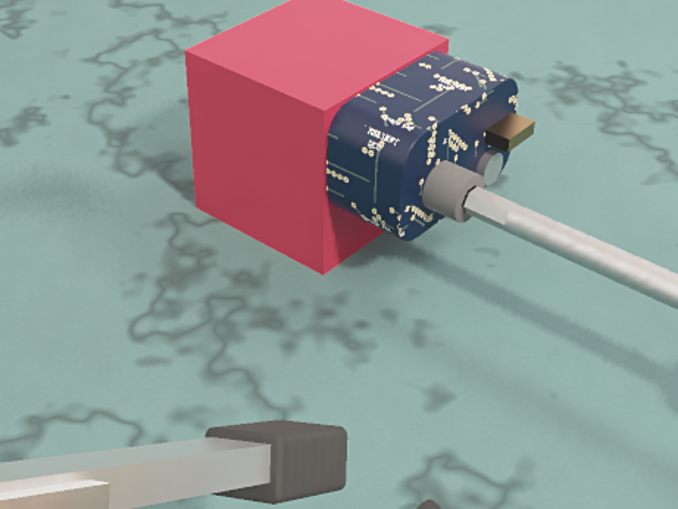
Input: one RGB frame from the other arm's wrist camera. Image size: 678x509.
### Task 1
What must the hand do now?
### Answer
It's lined up and straight, so guide it straight in.
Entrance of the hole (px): [470, 199]
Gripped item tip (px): [470, 199]
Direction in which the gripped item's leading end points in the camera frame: [-0.77, -0.39, 0.52]
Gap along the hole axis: 0 mm
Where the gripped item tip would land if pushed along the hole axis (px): [470, 199]
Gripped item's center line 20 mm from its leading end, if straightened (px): [556, 237]
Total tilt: 0°
